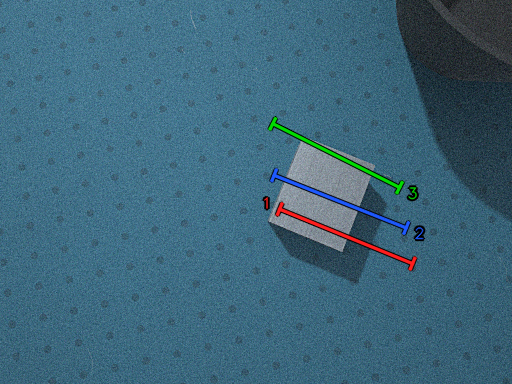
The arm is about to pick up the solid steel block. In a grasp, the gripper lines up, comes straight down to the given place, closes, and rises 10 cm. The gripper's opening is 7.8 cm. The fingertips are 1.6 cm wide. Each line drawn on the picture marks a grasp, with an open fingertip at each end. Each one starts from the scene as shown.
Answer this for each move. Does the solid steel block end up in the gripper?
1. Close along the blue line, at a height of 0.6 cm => Yes.
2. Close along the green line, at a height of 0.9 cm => Yes.
